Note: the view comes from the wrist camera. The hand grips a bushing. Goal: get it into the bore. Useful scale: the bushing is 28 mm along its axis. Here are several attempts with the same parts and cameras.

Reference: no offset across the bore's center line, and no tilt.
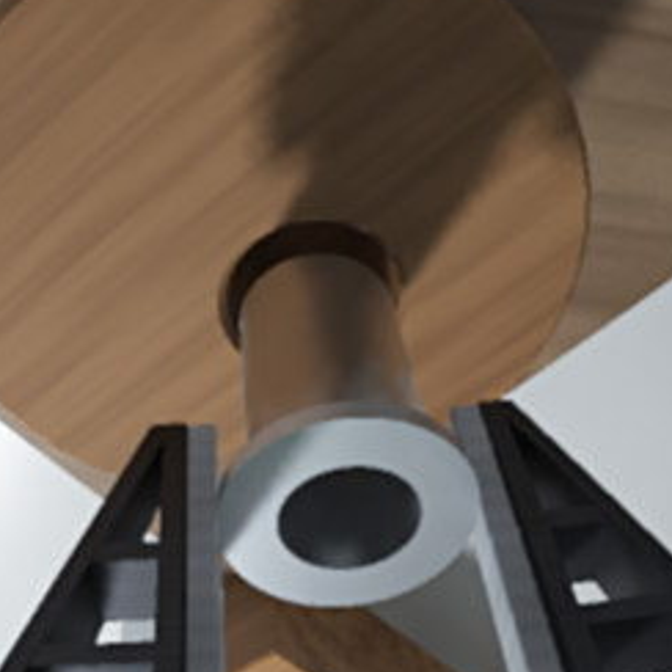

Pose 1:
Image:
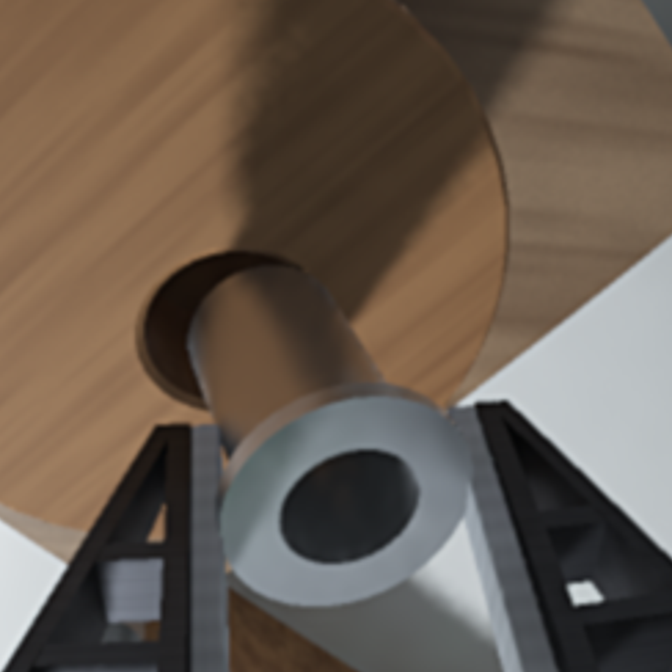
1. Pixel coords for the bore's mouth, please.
(233, 334)

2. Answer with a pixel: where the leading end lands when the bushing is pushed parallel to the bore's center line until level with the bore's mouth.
(263, 329)

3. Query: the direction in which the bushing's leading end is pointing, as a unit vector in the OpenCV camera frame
[-0.23, -0.47, 0.85]

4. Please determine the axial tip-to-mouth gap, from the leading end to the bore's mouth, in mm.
1.1 mm
